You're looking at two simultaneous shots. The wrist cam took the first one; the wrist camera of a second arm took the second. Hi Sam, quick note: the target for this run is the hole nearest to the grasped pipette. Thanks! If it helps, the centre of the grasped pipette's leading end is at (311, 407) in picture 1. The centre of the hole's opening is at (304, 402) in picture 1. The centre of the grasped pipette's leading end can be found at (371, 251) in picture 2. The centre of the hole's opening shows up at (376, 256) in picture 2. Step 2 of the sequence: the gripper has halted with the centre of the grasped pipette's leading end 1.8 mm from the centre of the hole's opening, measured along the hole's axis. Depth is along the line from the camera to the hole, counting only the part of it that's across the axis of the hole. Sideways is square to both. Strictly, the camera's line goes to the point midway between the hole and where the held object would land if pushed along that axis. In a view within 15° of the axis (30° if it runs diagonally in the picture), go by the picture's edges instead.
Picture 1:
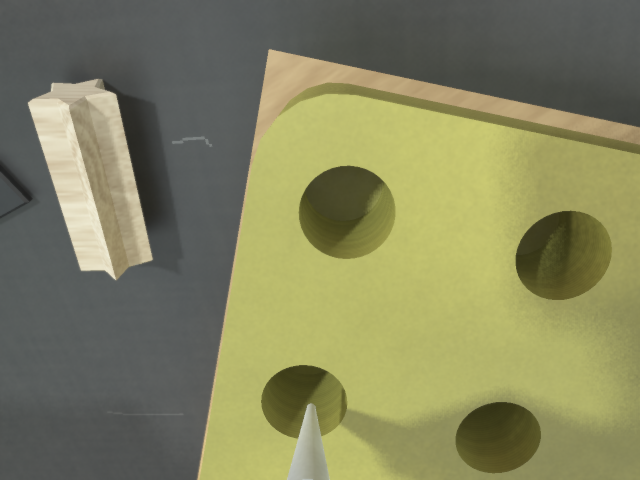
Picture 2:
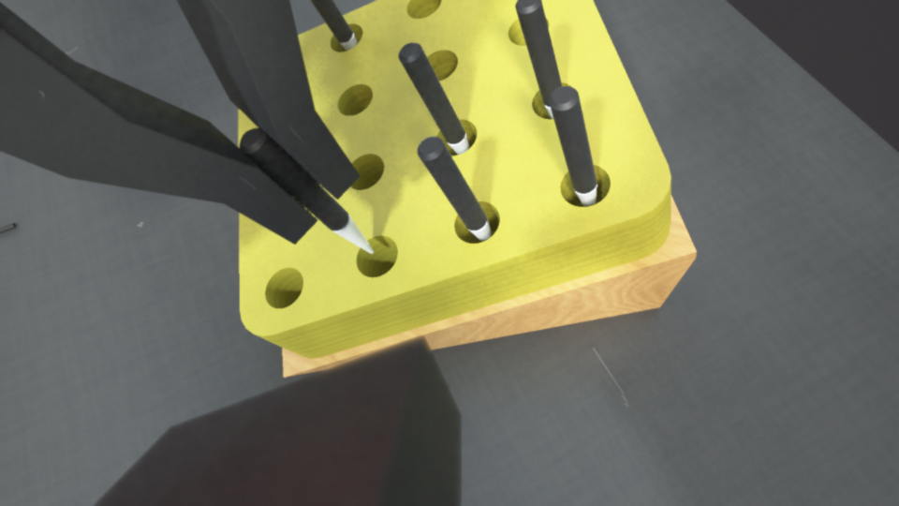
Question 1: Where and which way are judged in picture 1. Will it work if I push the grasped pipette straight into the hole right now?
Yes. It's lined up and straight, so guide it straight in.
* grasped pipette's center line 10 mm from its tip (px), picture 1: (309, 448)
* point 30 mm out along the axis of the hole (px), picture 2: (326, 209)
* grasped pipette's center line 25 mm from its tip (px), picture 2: (330, 212)
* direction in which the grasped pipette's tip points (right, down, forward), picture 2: [0.33, 0.41, 0.85]
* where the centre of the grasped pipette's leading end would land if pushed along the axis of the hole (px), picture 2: (374, 254)
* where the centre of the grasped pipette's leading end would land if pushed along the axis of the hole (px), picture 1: (311, 400)
